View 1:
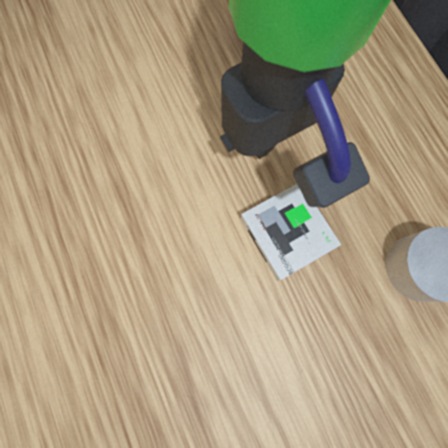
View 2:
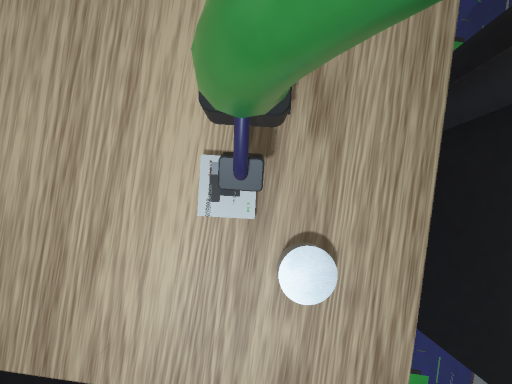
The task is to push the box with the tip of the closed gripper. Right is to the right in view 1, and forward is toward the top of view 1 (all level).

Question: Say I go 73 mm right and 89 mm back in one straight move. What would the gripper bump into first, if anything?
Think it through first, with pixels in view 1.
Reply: Path of the gripper's tip: (261, 155) to (333, 234)
Height above the table: 11 mm to 11 mm
After 46 mm, a finger hits the box at (295, 184).
Answer: The box
